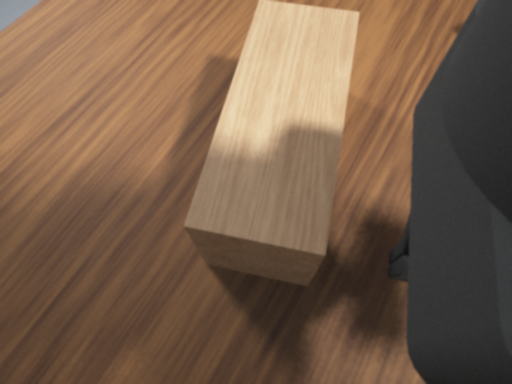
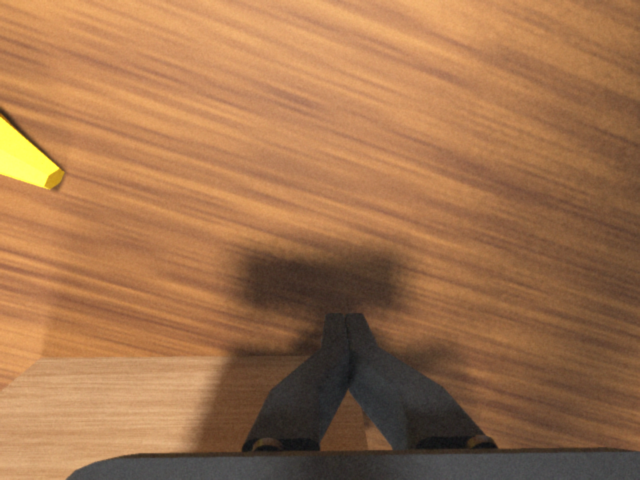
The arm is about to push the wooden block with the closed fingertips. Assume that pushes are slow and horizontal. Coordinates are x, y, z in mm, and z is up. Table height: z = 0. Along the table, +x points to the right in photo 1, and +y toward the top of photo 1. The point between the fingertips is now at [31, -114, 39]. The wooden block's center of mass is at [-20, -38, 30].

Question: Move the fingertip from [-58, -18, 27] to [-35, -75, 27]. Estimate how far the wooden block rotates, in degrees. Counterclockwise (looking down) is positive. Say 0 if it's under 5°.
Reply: 12
